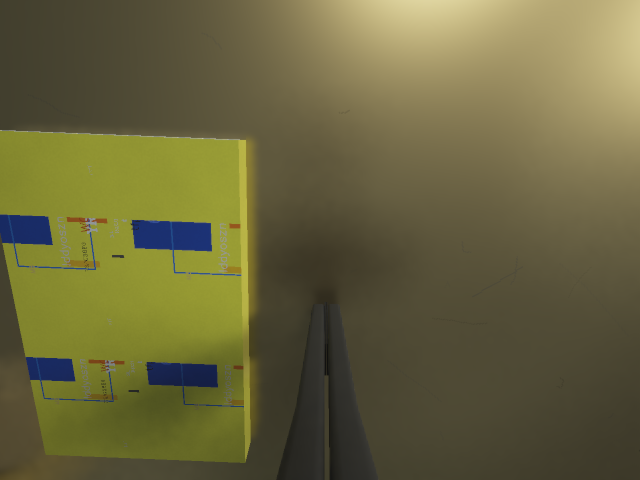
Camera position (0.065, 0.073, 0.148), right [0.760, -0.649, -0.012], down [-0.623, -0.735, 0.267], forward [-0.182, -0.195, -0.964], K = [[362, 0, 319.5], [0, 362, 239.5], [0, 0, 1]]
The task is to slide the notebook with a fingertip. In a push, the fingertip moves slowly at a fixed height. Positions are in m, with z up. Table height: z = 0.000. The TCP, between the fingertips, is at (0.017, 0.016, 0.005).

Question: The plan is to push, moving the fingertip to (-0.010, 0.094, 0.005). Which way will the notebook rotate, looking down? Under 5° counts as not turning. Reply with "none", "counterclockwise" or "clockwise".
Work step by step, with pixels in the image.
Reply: The push goes from (326, 316) to (150, 223).
In the image, it goes mostly left.
The center of mass is at (137, 311).
The push's line passes above the center of mass.
Pushing left, above the center of mass, turns it counterclockwise.
Answer: counterclockwise
